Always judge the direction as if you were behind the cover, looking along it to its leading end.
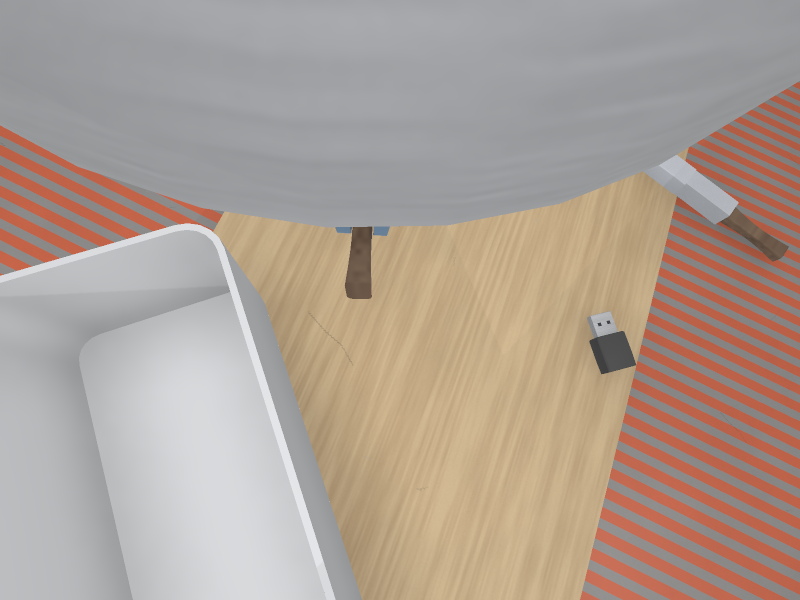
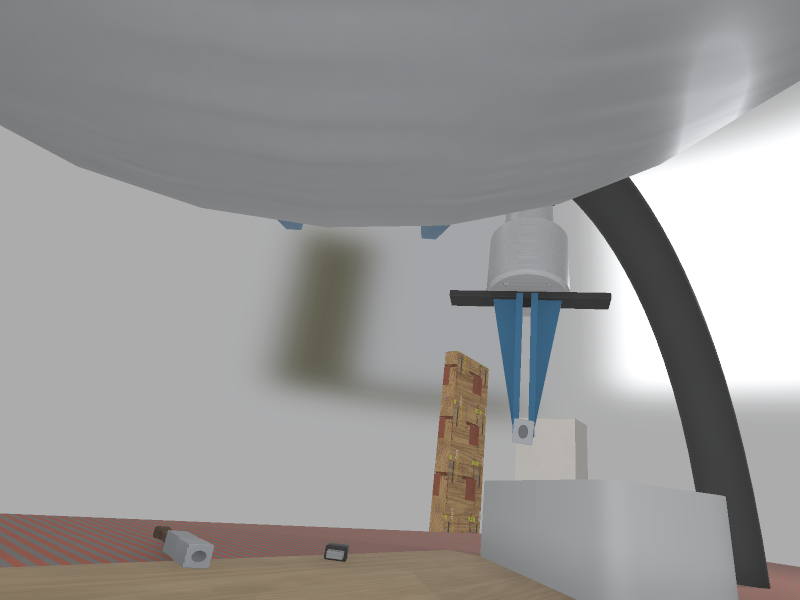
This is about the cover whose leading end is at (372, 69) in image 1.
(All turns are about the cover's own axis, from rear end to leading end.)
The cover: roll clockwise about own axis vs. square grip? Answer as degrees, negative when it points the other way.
-4
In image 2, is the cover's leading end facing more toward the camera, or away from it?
Toward
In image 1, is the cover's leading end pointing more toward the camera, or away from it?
Away
